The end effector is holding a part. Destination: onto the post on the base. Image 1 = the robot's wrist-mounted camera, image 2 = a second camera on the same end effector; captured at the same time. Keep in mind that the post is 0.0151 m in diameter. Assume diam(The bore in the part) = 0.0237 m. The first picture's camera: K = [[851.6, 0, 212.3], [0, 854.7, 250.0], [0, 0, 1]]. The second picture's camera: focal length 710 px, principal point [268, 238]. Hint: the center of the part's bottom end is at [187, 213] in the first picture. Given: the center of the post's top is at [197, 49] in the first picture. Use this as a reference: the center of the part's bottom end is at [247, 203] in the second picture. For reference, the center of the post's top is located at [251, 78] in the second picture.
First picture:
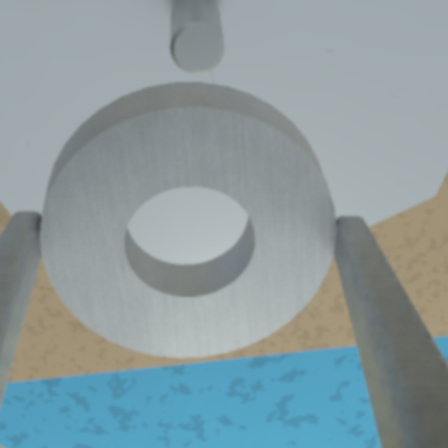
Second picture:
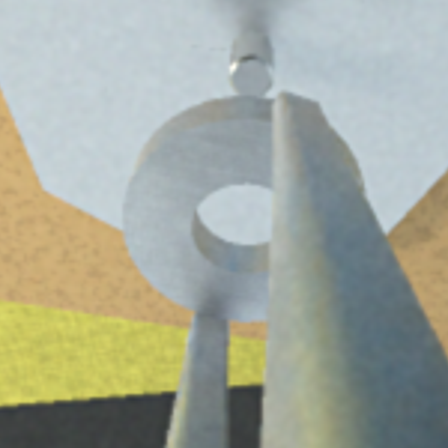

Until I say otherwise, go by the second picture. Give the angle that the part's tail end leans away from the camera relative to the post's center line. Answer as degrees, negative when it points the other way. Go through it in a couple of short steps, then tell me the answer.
Leading end at [247, 203]
10 mm back along its center line: [246, 228]
If it were straight, that would be at [246, 227]
The difference has a component of 1.4 px further from the camera
At about 3.86 px/mm, that's 1.4 / 3.86 = 0.4 mm
Its tail end leans asin(0.4 / 10) = 2° that way, so its leading end points nearer to the camera
Answer: 2
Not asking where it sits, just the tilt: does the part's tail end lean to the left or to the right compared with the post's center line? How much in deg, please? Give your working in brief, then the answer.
Leading end at [247, 203]
10 mm back along its center line: [246, 228]
If it were straight, that would be at [246, 227]
The difference has a component of 0.6 px to the left
At about 4.62 px/mm, that's 0.6 / 4.62 = 0.1 mm
Its tail end leans asin(0.1 / 10) = 1° that way, so its leading end points to the right
Answer: left, 1°
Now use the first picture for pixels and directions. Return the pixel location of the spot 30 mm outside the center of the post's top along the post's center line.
[199, 93]
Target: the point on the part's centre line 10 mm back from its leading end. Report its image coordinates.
[189, 241]
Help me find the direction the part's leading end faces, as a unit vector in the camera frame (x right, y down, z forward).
[-0.07, -0.55, 0.83]
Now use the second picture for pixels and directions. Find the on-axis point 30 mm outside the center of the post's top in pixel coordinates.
[250, 116]
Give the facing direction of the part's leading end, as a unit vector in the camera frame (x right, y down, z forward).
[0.01, -0.59, 0.81]
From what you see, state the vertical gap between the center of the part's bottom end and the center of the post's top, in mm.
85.3 mm
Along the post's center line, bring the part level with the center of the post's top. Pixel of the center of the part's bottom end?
[251, 67]
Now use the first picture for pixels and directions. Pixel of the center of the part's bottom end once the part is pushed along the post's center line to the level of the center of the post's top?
[184, 53]
